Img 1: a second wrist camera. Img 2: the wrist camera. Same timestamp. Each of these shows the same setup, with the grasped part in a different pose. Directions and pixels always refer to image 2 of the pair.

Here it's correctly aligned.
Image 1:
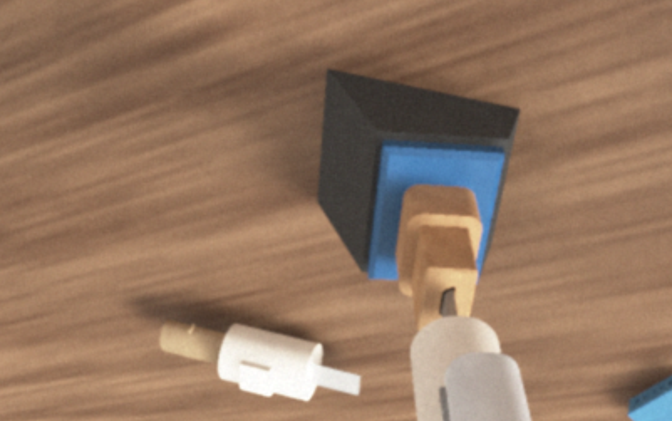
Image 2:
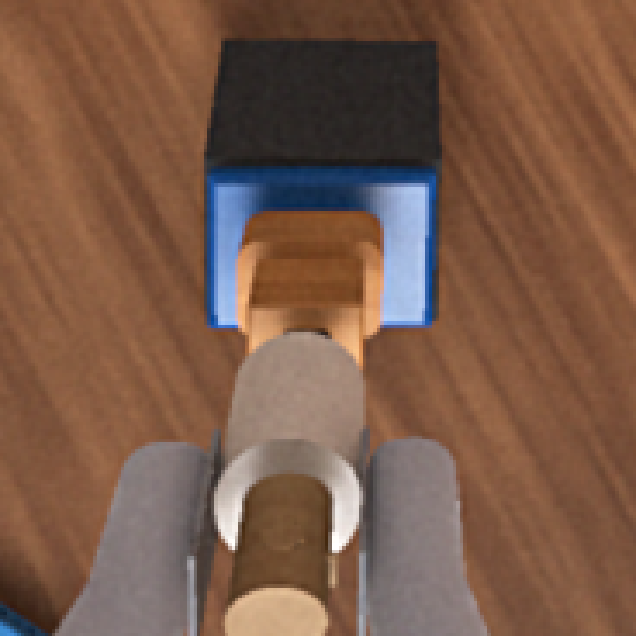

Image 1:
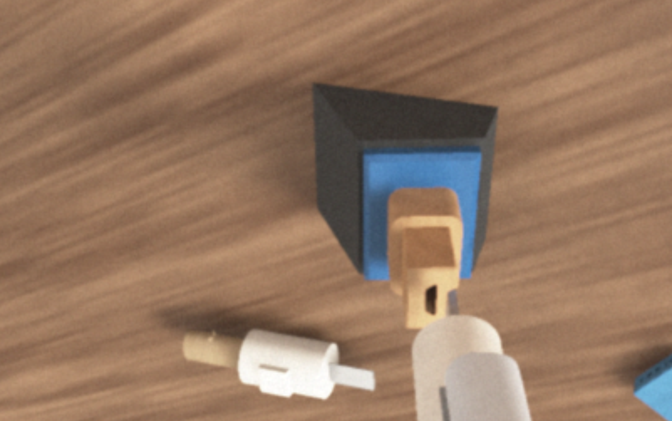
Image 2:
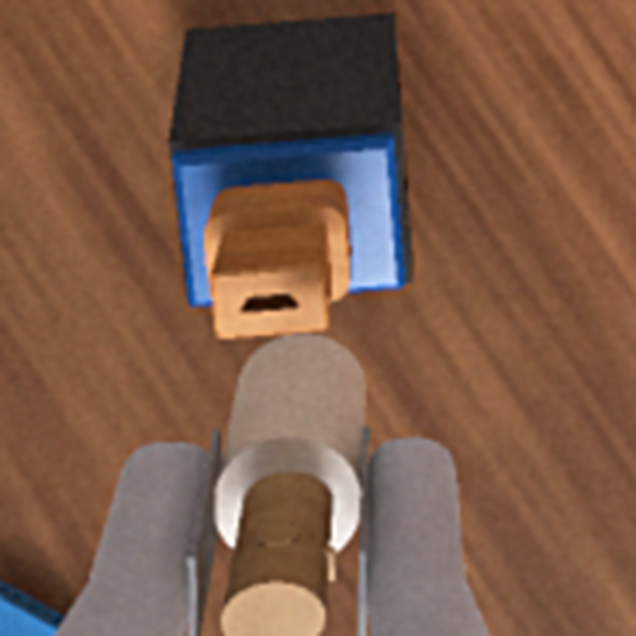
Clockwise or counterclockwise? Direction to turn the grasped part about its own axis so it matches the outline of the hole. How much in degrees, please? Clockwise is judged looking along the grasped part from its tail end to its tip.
counterclockwise, 2°
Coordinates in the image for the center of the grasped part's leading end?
(308, 343)

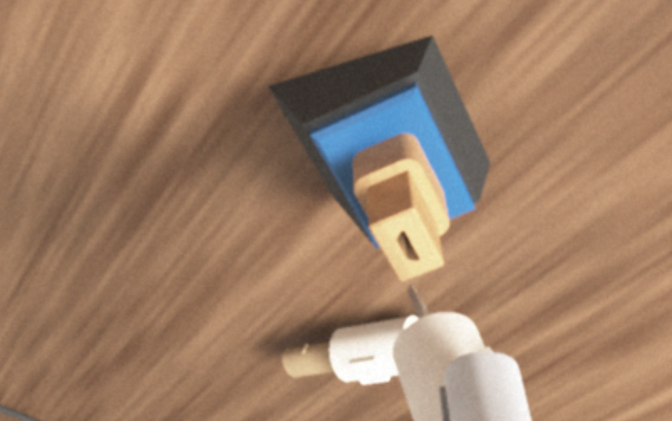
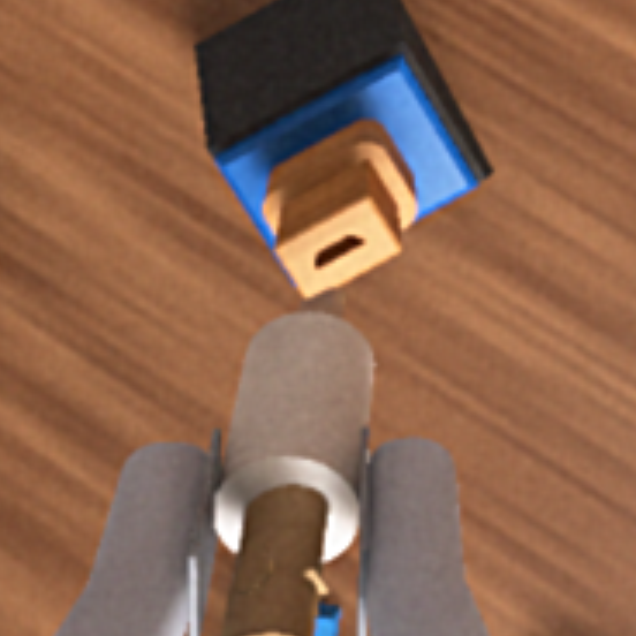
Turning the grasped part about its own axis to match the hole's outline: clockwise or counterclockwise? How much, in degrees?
counterclockwise, 1°
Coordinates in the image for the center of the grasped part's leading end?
(320, 297)

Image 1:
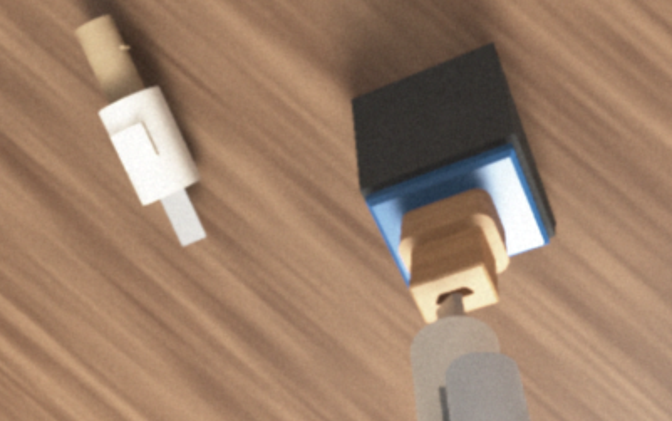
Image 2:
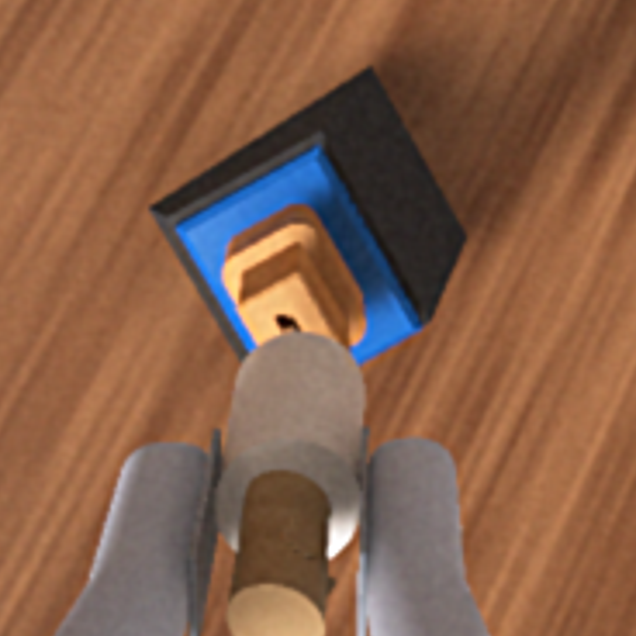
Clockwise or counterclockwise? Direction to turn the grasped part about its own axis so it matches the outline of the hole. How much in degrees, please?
clockwise, 29°
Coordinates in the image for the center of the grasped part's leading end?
(305, 339)

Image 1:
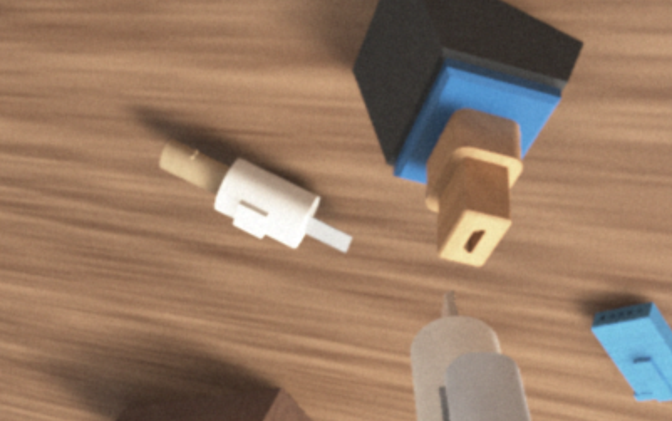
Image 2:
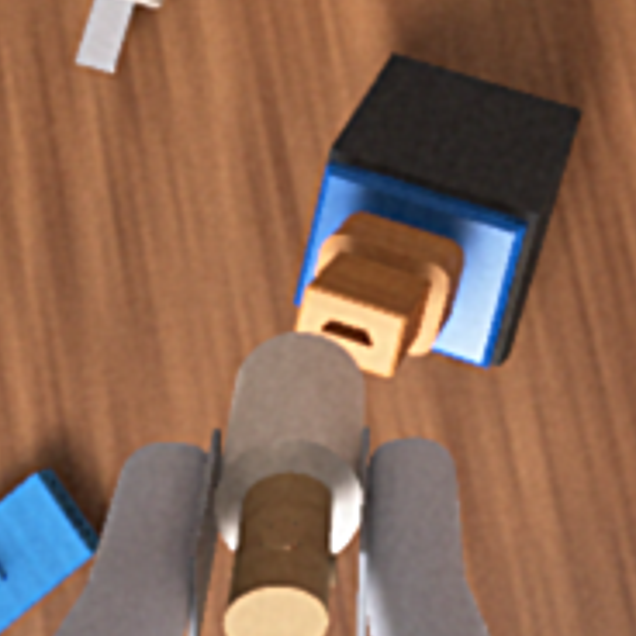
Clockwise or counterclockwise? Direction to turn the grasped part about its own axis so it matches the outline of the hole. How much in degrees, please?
clockwise, 12°
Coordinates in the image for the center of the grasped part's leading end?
(305, 339)
